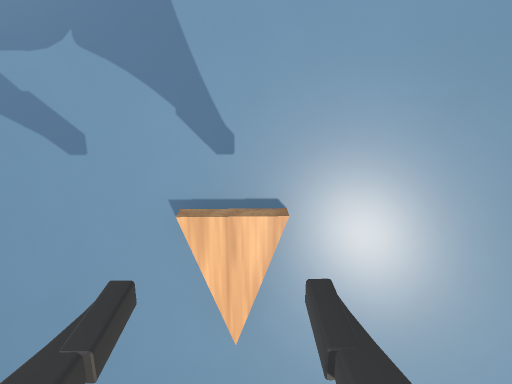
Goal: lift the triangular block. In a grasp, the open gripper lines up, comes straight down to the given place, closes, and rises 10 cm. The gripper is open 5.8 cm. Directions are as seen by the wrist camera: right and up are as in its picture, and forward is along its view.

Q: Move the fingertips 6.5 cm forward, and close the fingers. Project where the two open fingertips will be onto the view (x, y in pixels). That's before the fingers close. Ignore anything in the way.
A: (178, 257) and (288, 256)

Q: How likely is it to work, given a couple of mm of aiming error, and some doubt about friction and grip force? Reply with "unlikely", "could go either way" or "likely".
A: unlikely

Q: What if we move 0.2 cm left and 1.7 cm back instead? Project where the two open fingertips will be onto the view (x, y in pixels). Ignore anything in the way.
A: (108, 308) and (305, 306)

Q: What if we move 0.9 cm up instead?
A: (136, 266) and (305, 265)
